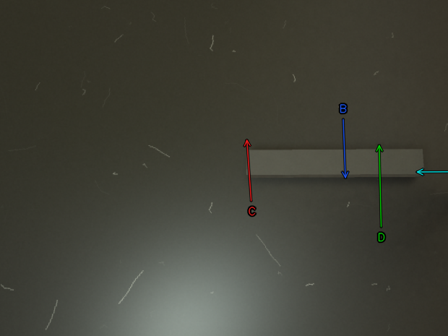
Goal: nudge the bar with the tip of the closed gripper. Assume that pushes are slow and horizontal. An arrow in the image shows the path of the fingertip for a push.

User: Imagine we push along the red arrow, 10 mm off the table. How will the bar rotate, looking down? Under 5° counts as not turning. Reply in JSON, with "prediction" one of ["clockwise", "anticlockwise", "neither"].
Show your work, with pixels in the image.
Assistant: The push goes from [251, 201] to [246, 140].
In the image, it goes mostly up.
The center of mass is at [333, 163].
The push's line passes left of the center of mass.
Pushing up, left of the center of mass, turns it clockwise.
Answer: {"prediction": "clockwise"}
